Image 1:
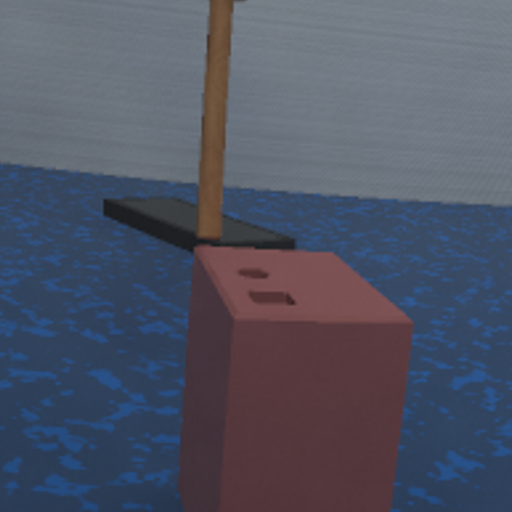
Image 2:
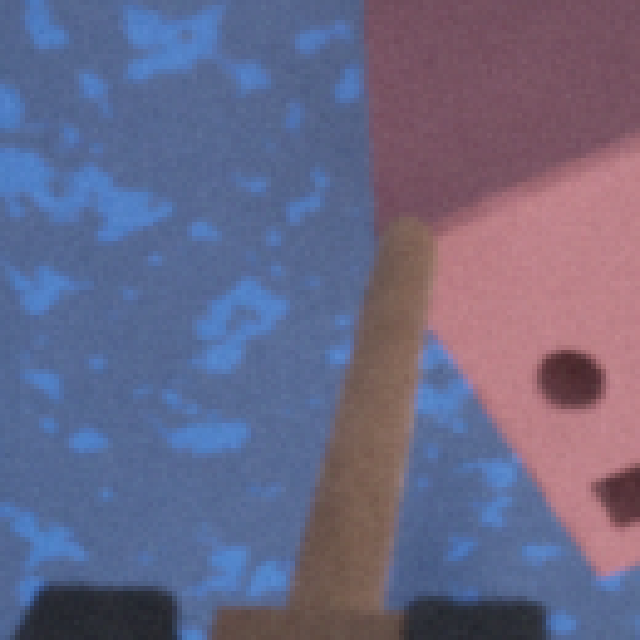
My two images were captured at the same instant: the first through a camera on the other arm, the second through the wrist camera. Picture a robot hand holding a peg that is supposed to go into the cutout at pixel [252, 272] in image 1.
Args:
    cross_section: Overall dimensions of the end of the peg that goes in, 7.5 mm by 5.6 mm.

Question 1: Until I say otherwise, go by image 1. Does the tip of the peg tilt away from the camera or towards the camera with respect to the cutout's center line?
towards
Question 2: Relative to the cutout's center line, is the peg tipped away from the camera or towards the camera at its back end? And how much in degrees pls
away, 16°
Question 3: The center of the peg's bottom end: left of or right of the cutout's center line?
left
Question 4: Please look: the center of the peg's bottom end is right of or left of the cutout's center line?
left
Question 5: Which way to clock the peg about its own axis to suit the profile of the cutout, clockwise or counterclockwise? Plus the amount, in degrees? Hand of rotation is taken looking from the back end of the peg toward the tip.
counterclockwise, 27°
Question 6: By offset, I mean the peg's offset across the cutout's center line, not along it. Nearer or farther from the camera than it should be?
farther
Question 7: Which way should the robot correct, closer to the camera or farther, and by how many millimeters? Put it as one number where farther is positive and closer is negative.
-22.3 mm
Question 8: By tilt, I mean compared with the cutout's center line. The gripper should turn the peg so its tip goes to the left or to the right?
So the tip goes to the left.
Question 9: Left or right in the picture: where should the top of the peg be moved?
Right
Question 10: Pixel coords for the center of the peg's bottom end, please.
[208, 238]
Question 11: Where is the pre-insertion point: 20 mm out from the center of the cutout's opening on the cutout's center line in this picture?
[261, 180]
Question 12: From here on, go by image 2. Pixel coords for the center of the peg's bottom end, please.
[407, 252]
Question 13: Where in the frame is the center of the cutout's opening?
[570, 382]
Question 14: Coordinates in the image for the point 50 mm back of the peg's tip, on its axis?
[341, 575]
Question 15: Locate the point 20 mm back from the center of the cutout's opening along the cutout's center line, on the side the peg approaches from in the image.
[599, 534]
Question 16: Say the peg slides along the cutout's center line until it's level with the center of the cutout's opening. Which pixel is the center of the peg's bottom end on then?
[407, 242]
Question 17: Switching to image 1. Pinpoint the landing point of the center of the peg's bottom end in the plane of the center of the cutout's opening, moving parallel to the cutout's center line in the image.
[207, 245]
